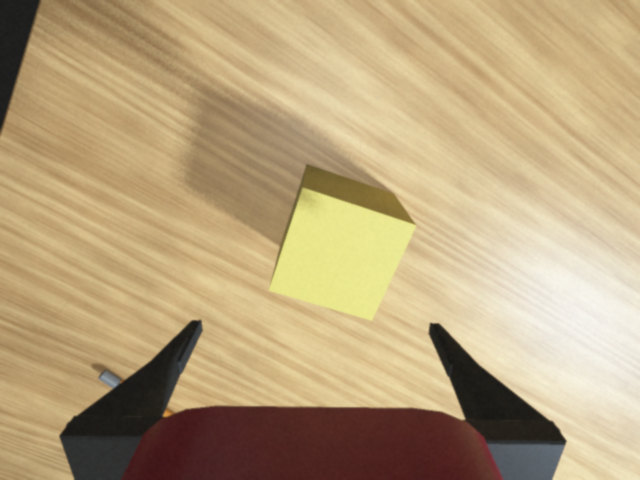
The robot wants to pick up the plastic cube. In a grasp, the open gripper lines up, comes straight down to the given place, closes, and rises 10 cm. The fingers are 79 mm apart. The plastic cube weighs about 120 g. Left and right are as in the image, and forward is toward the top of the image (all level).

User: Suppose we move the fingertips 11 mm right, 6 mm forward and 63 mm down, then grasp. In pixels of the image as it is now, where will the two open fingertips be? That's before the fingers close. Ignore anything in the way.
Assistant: (260, 240) and (417, 242)

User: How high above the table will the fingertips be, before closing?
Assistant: 29 mm

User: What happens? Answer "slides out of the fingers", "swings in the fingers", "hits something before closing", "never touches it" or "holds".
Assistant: holds
